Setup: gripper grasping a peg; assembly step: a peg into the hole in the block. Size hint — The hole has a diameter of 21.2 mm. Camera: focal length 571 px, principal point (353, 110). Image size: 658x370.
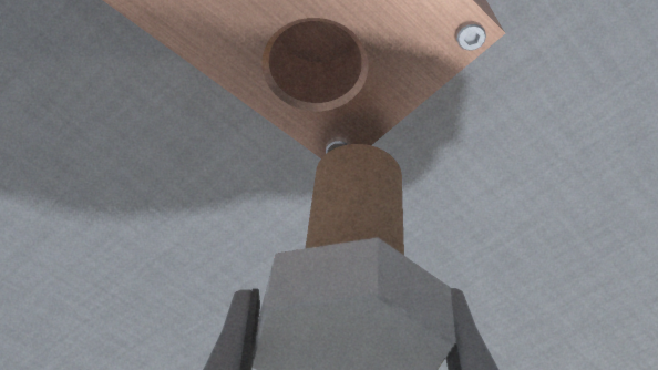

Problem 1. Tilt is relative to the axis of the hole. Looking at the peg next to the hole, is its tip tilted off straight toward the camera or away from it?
Its tip is tilted off toward the camera.
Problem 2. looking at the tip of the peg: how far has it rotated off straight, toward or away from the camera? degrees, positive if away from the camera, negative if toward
-5°
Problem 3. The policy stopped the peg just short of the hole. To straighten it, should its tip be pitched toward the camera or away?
Its tip should be pitched away from the camera.
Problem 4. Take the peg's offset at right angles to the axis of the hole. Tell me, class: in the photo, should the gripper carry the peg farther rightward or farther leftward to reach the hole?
It should carry it farther leftward.
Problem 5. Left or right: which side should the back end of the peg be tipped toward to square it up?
Right
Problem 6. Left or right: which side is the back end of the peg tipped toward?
Left
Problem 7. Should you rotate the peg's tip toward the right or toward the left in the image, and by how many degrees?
Toward the left, 4°
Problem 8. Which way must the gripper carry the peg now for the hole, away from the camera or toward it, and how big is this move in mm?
Toward the camera, 26 mm.
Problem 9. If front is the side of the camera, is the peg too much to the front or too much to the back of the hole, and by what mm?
Too much to the back, 26 mm.
